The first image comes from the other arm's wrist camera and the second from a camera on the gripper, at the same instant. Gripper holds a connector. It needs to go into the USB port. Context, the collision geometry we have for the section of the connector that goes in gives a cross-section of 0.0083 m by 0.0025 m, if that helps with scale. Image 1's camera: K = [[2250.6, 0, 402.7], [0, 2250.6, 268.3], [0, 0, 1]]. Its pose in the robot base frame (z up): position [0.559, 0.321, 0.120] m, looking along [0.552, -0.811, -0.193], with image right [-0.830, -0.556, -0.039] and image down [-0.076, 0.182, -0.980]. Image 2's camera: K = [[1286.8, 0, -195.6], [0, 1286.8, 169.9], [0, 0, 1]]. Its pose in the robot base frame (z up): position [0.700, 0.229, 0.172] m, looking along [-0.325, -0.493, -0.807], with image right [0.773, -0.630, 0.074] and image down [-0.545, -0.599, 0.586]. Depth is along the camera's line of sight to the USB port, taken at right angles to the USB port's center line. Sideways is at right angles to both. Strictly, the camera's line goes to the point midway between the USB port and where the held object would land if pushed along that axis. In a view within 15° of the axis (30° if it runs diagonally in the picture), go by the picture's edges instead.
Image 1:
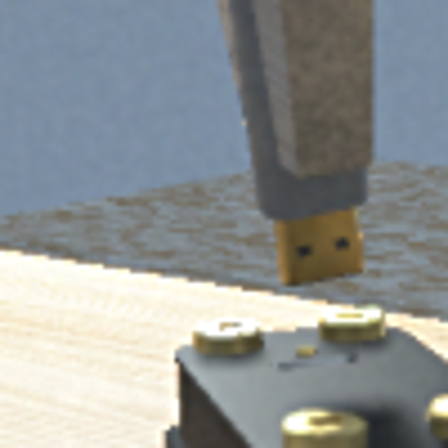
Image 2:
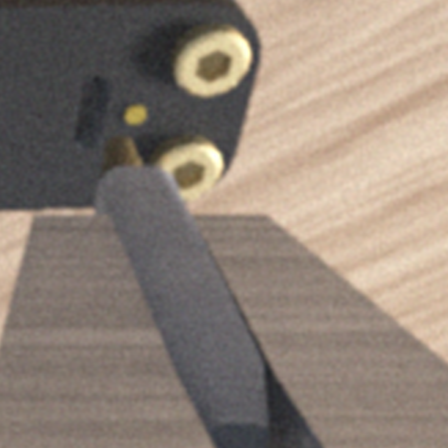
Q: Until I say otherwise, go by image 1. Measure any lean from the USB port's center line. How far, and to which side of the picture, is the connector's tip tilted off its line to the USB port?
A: 4.7° to the right

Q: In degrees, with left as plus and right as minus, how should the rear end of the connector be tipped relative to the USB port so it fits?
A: -4.7°

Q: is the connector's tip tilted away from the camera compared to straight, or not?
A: yes

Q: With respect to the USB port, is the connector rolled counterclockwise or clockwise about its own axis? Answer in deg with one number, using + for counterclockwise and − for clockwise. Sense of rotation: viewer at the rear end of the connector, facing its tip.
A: 0.8
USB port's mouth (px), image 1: [315, 362]
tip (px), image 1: [323, 277]
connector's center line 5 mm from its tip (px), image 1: [317, 227]
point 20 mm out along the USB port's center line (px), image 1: [305, 154]
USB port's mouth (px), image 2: [92, 114]
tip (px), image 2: [113, 173]
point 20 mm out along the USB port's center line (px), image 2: [153, 244]
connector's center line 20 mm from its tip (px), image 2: [166, 300]
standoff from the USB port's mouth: 8.1 mm
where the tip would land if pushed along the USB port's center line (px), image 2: [91, 124]
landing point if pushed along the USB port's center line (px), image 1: [327, 361]
